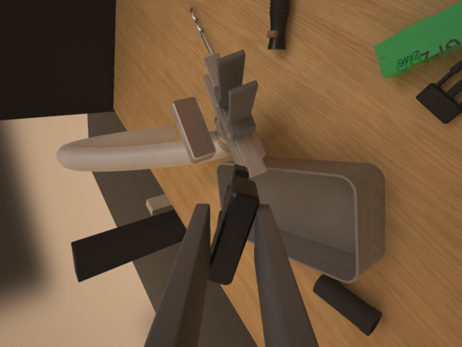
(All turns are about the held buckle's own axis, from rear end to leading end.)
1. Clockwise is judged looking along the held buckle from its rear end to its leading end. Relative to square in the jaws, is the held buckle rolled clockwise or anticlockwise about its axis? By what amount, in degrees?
clockwise, 16 degrees

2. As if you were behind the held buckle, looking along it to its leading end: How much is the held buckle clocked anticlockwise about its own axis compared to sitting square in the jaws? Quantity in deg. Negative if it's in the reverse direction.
-16

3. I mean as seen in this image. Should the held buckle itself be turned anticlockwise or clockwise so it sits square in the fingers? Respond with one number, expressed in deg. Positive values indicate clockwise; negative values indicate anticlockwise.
-16

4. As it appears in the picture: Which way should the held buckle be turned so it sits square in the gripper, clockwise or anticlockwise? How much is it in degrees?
anticlockwise, 16 degrees
